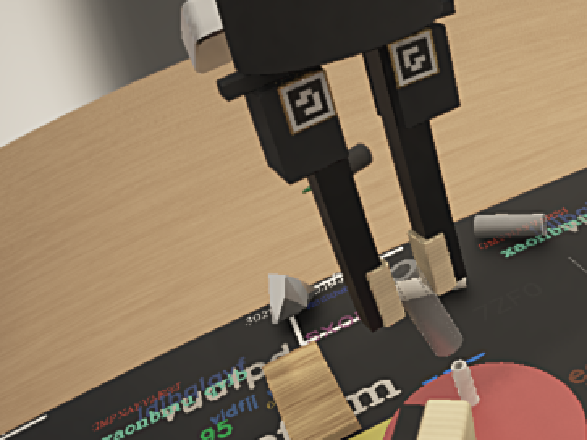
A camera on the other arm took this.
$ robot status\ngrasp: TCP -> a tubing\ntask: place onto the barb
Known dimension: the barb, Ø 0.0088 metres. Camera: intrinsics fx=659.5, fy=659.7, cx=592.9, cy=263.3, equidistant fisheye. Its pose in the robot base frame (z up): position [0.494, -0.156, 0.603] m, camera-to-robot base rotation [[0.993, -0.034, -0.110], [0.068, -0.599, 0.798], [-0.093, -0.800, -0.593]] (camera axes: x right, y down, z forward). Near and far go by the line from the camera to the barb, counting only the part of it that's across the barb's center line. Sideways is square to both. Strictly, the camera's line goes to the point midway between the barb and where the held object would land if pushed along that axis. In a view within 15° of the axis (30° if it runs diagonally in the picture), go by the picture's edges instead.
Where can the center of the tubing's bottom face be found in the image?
[448, 344]

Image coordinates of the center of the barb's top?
[458, 365]

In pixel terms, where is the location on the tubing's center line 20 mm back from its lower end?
[427, 313]

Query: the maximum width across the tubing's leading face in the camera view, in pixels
32

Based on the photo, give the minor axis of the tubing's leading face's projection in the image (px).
20

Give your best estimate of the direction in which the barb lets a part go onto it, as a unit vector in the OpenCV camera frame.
[0.09, 0.80, 0.59]

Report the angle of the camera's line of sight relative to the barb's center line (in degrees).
47

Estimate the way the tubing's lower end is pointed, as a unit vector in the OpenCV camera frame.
[0.31, 0.74, 0.60]

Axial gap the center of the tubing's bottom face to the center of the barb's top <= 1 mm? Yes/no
no

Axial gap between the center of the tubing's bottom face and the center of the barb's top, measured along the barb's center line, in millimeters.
10.6 mm

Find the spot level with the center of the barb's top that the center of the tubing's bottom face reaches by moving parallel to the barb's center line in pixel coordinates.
[454, 361]

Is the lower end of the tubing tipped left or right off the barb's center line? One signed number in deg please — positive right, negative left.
13

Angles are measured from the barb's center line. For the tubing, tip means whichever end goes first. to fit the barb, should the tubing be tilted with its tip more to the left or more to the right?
left

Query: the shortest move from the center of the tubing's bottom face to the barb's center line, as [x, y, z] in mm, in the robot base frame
[2.8, -2.4, 0.0]

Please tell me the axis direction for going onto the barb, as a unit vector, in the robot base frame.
[0.00, 0.00, -1.00]

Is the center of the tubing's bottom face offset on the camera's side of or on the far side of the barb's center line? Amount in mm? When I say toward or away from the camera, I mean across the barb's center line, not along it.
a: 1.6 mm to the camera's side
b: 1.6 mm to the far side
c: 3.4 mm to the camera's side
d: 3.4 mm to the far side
d

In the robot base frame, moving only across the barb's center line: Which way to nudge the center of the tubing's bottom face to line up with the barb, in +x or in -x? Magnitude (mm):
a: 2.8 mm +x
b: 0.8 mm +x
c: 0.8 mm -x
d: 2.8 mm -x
a
